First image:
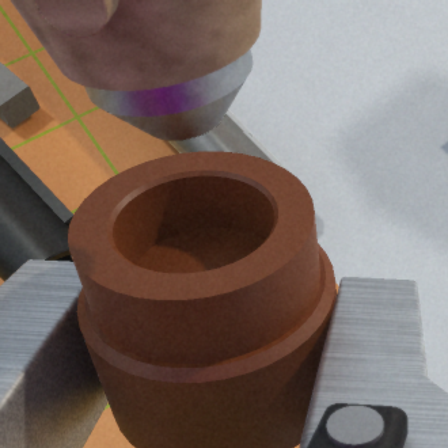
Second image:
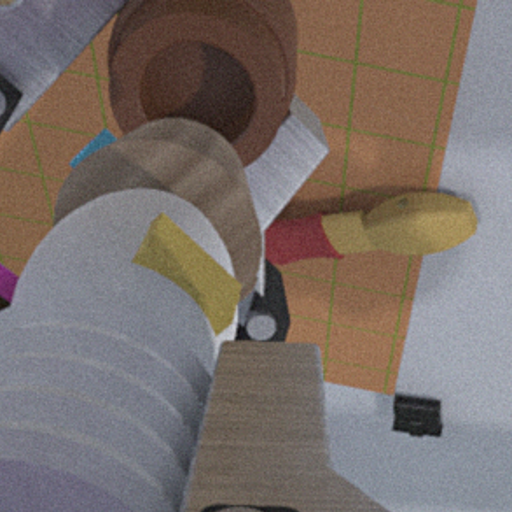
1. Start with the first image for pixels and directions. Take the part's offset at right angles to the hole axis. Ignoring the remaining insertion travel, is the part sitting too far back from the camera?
No.
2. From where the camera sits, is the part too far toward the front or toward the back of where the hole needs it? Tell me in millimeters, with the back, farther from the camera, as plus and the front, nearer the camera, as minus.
-2.1 mm
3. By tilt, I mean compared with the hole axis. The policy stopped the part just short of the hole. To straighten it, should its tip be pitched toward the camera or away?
Its tip should be pitched away from the camera.
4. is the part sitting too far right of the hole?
yes
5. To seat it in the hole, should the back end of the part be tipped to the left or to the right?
right
